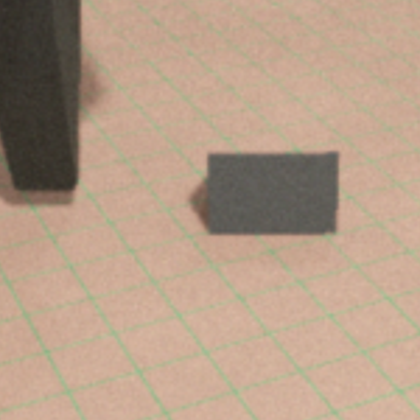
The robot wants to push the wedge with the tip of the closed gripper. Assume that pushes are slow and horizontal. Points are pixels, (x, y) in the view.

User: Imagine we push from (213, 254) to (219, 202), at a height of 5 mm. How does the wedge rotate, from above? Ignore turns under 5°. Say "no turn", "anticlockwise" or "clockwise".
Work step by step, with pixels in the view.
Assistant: In the view, it goes mostly up.
The center of mass is at (273, 183). Projected to the push's height, it's at (273, 194).
The push's line passes left of the center of mass.
Pushing up, left of the center of mass, turns it clockwise.
Answer: clockwise
